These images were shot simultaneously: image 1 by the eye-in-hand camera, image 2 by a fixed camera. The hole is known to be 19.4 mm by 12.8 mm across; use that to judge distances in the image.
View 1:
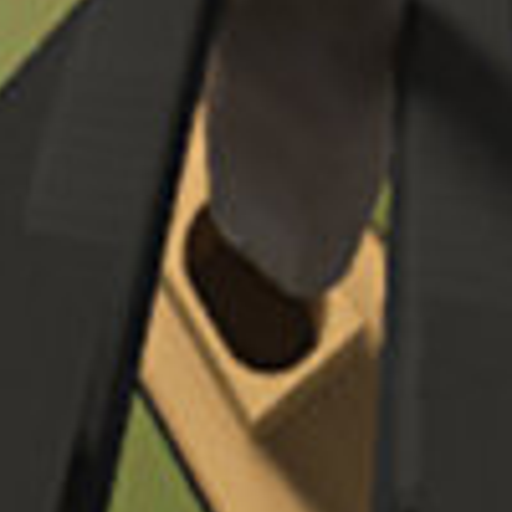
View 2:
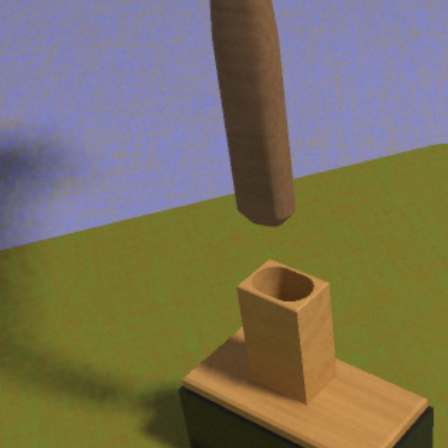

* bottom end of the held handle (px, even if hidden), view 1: [282, 222]
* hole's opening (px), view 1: [255, 278]
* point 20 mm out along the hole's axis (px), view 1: [257, 250]
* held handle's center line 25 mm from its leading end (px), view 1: [288, 173]
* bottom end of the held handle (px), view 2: [267, 219]
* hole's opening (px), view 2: [282, 283]
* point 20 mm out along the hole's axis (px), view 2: [275, 226]
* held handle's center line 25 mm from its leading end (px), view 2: [257, 138]
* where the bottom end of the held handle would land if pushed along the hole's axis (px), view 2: [276, 289]
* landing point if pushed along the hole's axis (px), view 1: [276, 259]
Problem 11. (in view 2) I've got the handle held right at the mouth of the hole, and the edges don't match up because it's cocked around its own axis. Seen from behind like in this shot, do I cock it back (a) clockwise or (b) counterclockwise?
a
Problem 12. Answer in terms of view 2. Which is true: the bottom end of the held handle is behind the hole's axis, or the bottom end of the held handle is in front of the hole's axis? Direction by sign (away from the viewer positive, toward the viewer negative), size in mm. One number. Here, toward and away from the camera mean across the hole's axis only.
-2.3
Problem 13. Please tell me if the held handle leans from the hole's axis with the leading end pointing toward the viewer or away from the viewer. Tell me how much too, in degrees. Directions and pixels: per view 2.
0°
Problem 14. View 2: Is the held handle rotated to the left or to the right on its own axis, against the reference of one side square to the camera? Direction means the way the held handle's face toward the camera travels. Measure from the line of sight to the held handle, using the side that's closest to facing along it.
left
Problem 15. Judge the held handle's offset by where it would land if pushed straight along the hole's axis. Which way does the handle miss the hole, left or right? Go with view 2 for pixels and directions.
left
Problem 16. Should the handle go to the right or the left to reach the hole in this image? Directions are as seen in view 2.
The right
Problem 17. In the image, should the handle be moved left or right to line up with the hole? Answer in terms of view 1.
Left
